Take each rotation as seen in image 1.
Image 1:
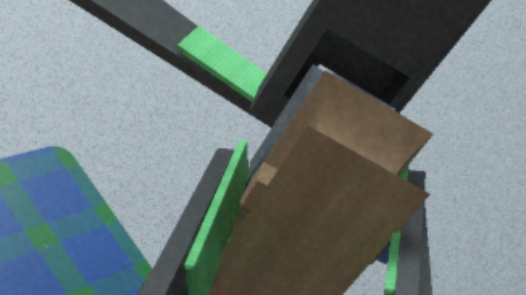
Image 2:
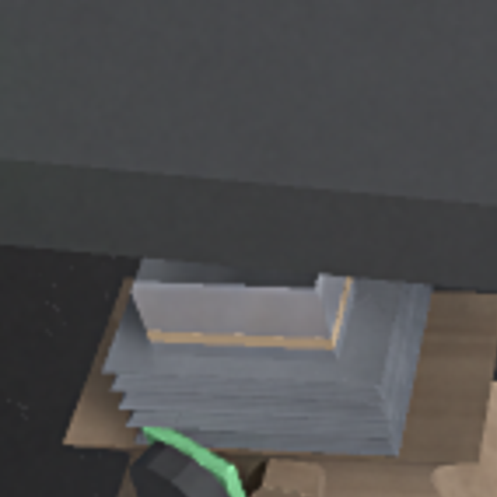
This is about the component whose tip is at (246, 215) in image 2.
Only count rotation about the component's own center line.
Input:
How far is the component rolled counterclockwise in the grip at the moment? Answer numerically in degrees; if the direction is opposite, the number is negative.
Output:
-28

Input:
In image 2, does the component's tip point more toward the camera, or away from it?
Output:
toward

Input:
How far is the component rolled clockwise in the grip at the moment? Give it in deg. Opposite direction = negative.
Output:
28
